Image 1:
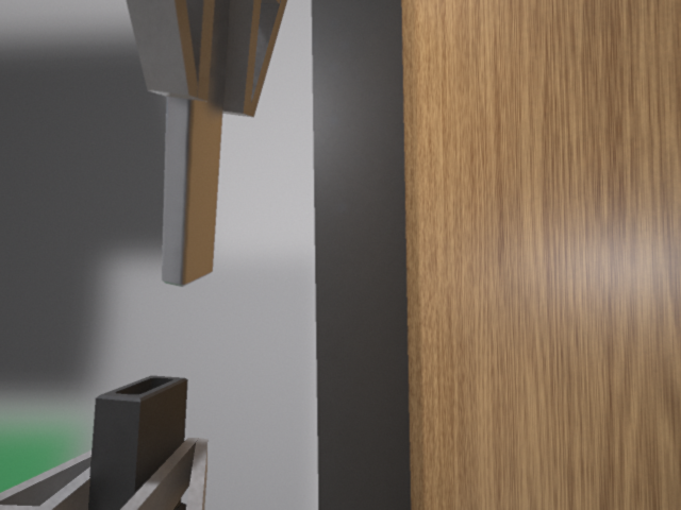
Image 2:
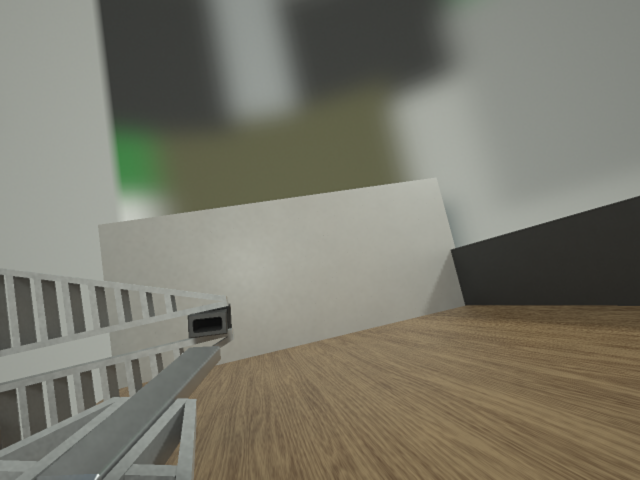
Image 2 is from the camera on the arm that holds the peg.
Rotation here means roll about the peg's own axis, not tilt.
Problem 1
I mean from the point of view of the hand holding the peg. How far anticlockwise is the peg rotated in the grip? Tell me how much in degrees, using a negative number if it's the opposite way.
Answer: +4
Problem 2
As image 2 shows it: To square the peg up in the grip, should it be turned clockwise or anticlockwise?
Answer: clockwise
